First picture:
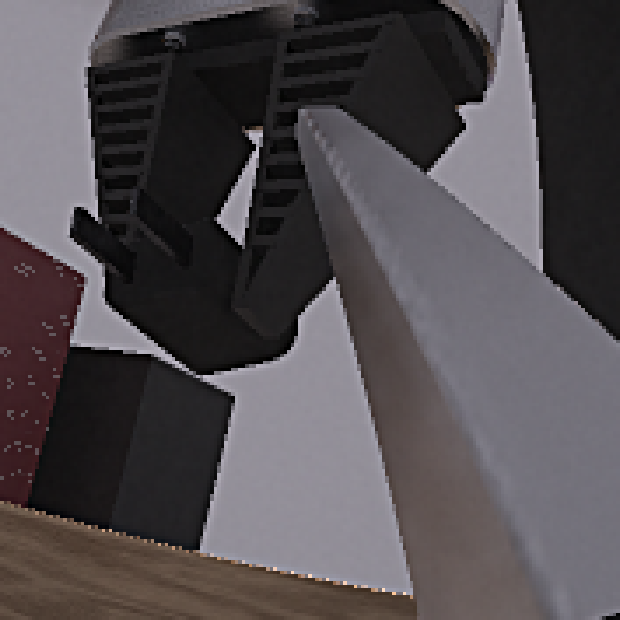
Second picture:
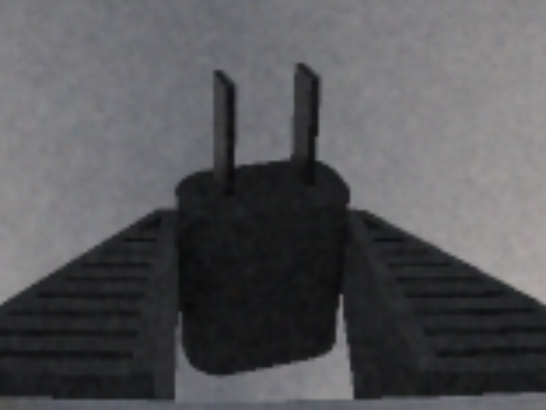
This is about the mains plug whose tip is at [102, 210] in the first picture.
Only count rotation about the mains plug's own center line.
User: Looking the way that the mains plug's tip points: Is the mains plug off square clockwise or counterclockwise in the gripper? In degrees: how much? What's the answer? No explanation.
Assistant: clockwise, 16 degrees
